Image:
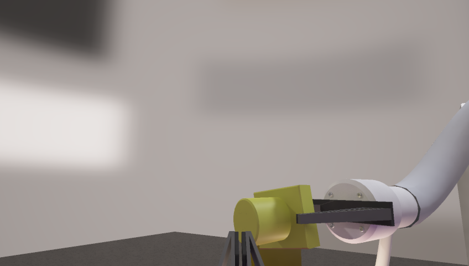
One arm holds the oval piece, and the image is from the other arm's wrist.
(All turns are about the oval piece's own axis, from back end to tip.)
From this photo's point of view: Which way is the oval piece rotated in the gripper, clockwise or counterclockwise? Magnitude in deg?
8° counterclockwise
